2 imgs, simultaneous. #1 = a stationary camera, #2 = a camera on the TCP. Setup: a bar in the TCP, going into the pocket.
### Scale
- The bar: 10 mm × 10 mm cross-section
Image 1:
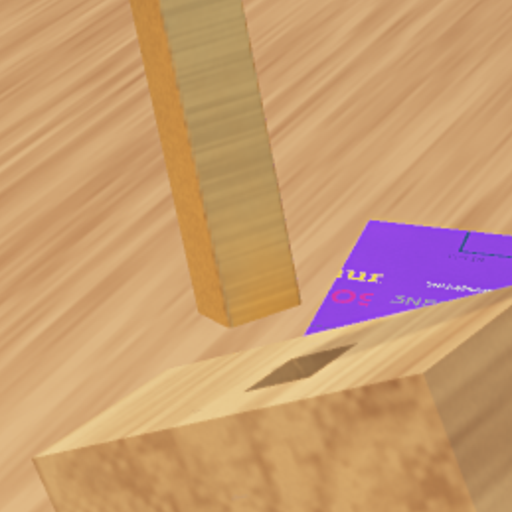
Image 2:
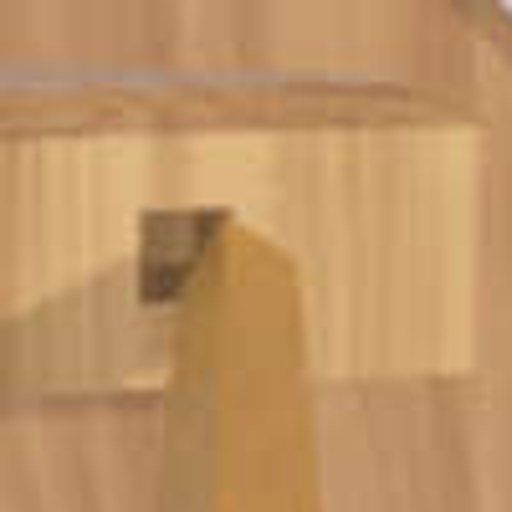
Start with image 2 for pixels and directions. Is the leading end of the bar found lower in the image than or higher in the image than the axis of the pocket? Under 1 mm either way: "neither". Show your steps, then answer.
Tip at (239, 275), pocket at (185, 255)
Gap along the axis ≈ 8.5 mm
Pushed straight in, it lands at (222, 259)
Its miss has a component of 4.8 px down in the image
Scale that way ≈ 8.56 px/mm
Offset = 4.8 / 8.56 = 0.6 mm
Final answer: neither
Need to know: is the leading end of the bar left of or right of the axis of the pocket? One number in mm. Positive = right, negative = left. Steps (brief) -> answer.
Tip at (239, 275), pocket at (185, 255)
Gap along the axis ≈ 8.5 mm
Pushed straight in, it lands at (222, 259)
Its miss has a component of 37.4 px right
Scale that way ≈ 8.59 px/mm
Offset = 37.4 / 8.59 = 4.4 mm
Final answer: 4.4
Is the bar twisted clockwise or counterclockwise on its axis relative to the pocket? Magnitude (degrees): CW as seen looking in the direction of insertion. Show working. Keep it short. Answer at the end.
Across its tip, its midline runs from (200, 253) to (278, 298)
Matched to the pocket, that would run from (194, 275) to (284, 276)
So it's rolled about 30° clockwise
Final answer: Clockwise, 30°
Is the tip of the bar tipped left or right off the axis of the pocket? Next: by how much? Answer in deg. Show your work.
Tip at (239, 275)
50 mm back along its center line: (237, 402)
If it were straight, that would be at (364, 399)
The difference has a component of 122.9 px left
At about 10.68 px/mm, that's 122.9 / 10.68 = 11.5 mm
Its rear end leans asin(11.5 / 50) = 13° that way, so its tip points right
Final answer: Right, 13°
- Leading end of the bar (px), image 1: (249, 307)
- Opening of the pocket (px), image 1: (300, 367)
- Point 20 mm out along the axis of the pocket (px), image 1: (237, 212)
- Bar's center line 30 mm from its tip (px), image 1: (197, 60)
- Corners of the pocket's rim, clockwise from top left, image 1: (241, 392), (290, 358), (358, 342), (310, 377)
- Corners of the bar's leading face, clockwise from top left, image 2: (224, 215), (301, 261), (254, 335), (177, 290)
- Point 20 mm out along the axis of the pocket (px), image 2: (224, 296)
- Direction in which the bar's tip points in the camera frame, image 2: [0.04, -0.28, 0.96]
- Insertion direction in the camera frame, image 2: [-0.19, -0.28, 0.94]
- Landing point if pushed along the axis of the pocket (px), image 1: (275, 372)
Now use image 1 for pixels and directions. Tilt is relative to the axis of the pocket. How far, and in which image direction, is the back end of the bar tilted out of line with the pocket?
10° to the right
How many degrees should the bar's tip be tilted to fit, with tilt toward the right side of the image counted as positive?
10°
